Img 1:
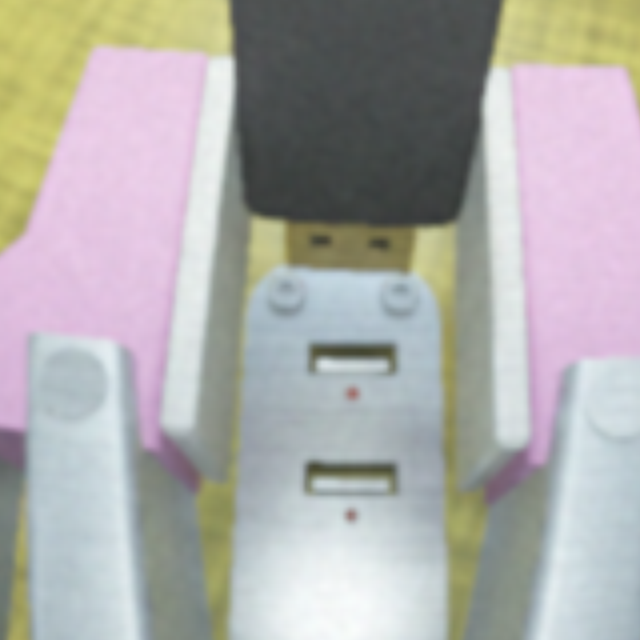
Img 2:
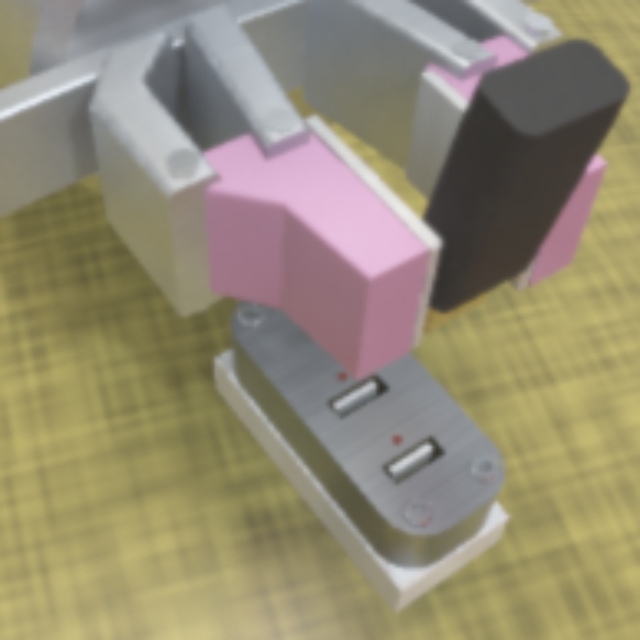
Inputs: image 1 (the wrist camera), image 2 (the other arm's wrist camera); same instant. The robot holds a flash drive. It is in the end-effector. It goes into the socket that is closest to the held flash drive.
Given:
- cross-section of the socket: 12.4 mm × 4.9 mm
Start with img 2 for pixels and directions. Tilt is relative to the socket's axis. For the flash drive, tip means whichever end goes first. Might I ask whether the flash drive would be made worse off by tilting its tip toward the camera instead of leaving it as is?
No
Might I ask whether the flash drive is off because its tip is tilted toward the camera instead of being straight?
No
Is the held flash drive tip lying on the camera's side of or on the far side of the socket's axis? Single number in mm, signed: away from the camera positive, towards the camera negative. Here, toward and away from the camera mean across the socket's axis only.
2.0
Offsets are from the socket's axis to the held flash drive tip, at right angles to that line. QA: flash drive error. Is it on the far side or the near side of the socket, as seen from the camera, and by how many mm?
Far side, 2.0 mm
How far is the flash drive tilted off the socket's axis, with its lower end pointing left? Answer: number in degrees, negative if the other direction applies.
7
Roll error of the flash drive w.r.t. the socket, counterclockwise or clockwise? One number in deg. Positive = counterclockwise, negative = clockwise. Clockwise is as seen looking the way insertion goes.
-1
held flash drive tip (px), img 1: x=348, y=254
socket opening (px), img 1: x=352, y=358
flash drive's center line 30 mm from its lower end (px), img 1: x=362, y=34
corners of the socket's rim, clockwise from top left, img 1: x=308, y=341, x=397, y=342, x=397, y=375, x=307, y=373
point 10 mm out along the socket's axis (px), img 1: x=353, y=337
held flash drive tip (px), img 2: x=446, y=306
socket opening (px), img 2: x=414, y=459
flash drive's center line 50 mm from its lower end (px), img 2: x=551, y=95
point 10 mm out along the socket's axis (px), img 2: x=421, y=432
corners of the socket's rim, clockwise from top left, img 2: x=380, y=466, x=431, y=434, x=447, y=453, x=396, y=485
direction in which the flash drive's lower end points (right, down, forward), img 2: [-0.15, 0.35, 0.92]
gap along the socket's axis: 43.8 mm
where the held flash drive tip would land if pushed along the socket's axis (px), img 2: x=411, y=450
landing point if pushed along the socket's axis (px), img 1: x=345, y=370
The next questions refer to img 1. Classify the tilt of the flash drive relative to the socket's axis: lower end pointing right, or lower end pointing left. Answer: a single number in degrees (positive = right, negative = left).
-1
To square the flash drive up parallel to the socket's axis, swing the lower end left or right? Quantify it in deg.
right, 1°
